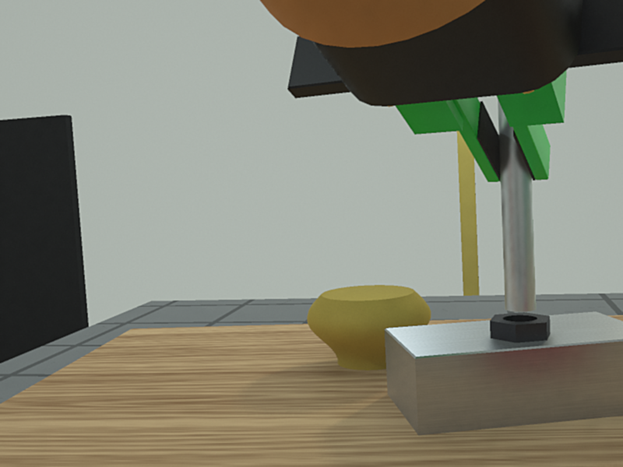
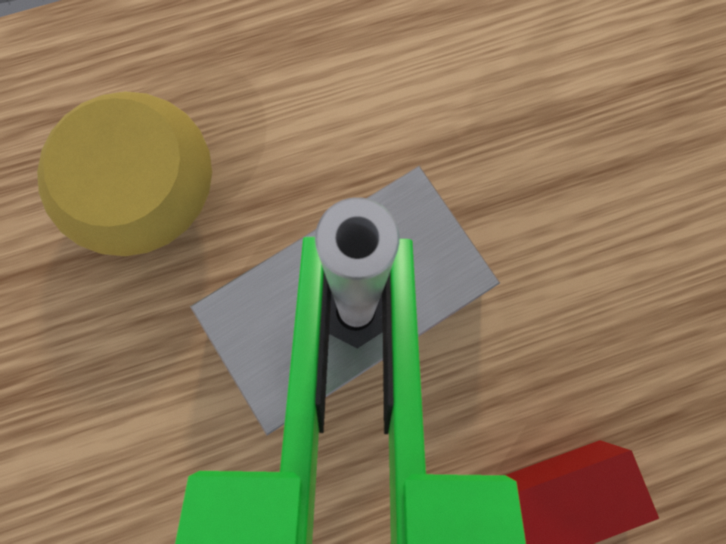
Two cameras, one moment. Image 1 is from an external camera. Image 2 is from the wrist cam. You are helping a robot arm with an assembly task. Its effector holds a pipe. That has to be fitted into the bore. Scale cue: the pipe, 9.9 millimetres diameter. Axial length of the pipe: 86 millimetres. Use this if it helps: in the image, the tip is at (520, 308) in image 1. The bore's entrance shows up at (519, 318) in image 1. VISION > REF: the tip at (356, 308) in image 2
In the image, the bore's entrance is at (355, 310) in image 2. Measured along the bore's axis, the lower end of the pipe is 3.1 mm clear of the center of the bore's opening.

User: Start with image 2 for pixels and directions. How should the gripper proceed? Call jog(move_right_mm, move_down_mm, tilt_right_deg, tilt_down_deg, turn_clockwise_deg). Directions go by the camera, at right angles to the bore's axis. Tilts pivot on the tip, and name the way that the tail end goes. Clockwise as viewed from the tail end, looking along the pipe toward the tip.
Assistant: jog(-0.3, 0.3, 0, 0, 0)
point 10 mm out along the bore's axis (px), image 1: (518, 288)
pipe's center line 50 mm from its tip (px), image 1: (515, 157)
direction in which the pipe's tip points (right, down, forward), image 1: [0.06, 0.99, 0.08]
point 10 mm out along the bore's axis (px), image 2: (355, 307)
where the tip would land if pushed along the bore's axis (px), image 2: (356, 309)
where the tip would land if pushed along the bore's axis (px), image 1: (520, 318)
